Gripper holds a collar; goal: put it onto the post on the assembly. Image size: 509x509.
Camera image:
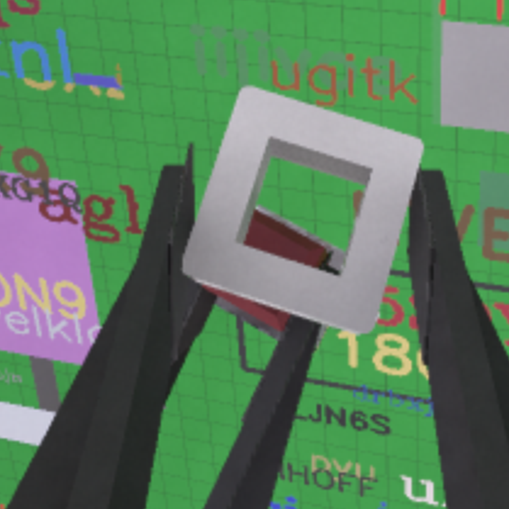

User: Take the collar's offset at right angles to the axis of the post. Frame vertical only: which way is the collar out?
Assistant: Toward the top
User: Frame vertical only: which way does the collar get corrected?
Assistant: Toward the bottom
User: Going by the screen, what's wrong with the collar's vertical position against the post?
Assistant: It's high
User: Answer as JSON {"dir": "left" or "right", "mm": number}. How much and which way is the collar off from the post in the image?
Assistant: {"dir": "right", "mm": 7.9}
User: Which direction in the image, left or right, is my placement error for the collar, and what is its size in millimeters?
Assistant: Right, 7.9 mm
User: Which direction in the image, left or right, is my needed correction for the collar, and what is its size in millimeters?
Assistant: Left, 7.9 mm
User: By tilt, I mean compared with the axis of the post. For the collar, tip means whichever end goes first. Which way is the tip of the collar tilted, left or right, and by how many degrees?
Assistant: Left, 4.0 degrees
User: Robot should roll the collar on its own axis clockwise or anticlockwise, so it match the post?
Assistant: clockwise
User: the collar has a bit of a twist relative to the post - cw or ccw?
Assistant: ccw
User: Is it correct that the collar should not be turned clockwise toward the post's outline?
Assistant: No
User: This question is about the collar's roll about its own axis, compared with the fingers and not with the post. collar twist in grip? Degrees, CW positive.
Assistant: +16.4°
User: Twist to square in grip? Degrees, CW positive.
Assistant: -16.4°
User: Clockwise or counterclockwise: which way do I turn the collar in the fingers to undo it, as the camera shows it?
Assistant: counterclockwise
